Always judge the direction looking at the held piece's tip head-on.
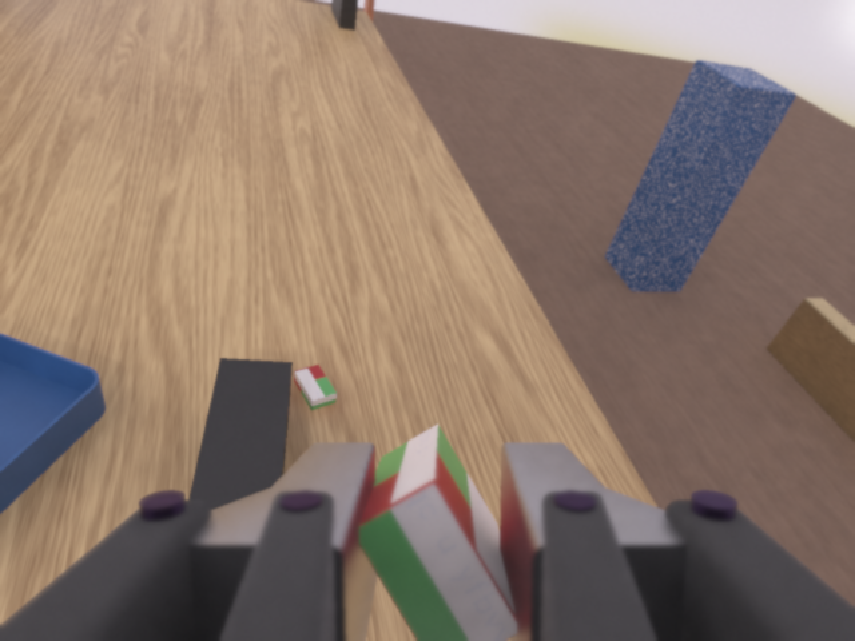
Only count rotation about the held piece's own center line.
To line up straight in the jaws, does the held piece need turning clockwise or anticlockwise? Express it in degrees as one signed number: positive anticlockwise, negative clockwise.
31
